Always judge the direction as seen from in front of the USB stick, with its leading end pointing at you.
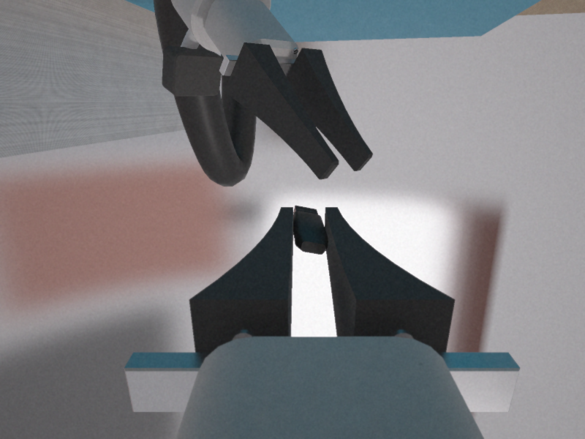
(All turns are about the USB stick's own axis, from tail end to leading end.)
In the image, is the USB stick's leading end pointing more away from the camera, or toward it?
Away

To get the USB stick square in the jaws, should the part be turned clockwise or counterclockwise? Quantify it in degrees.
Clockwise, 12.1 degrees
